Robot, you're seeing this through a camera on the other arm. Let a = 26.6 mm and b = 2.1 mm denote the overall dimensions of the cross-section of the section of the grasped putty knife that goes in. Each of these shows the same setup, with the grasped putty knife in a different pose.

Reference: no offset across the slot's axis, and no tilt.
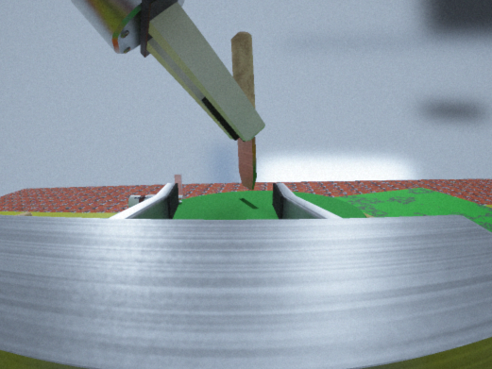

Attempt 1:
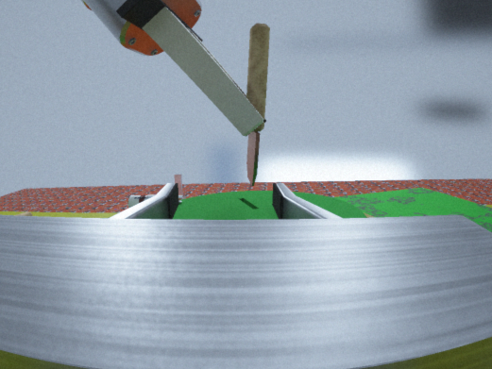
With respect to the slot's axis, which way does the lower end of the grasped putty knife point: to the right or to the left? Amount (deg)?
left, 6 degrees
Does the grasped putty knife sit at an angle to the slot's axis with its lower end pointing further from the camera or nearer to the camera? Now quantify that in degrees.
further, 6 degrees
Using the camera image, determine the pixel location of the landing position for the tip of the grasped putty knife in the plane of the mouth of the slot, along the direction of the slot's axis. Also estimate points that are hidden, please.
(251, 203)

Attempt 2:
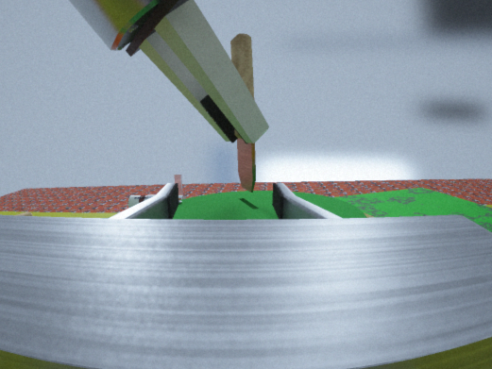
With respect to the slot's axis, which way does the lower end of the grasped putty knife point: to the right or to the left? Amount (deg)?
0 degrees
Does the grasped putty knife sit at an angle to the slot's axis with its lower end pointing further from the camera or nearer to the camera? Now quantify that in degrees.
0 degrees
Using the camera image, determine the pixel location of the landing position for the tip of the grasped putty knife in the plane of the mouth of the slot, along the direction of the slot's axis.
(247, 203)

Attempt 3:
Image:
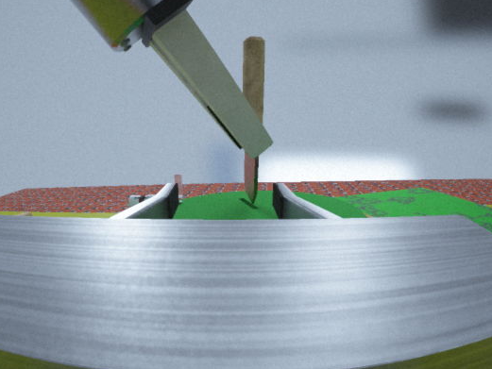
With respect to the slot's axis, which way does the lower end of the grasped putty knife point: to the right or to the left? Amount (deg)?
left, 4 degrees
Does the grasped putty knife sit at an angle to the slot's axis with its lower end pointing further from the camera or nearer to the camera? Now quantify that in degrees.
further, 9 degrees
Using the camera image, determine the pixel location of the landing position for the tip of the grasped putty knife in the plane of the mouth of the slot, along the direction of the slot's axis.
(249, 204)

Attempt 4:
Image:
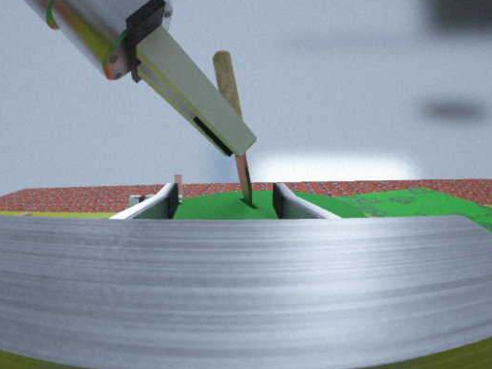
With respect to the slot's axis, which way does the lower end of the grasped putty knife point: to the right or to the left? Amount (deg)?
right, 8 degrees
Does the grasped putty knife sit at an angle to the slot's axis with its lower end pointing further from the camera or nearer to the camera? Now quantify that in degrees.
nearer, 4 degrees
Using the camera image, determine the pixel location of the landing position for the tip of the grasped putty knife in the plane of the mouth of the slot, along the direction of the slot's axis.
(248, 203)

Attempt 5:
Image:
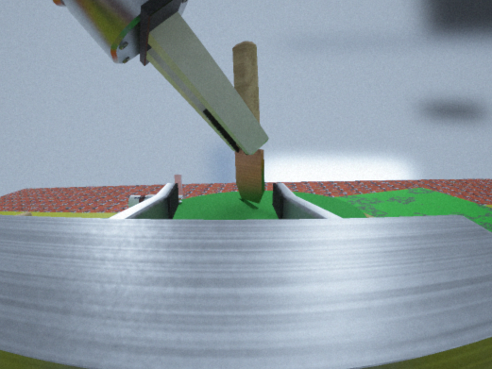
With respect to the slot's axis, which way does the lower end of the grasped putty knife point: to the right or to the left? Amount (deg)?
0 degrees
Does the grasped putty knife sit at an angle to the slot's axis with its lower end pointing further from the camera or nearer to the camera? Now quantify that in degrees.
0 degrees
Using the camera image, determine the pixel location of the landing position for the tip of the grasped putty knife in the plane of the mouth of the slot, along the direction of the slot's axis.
(250, 205)
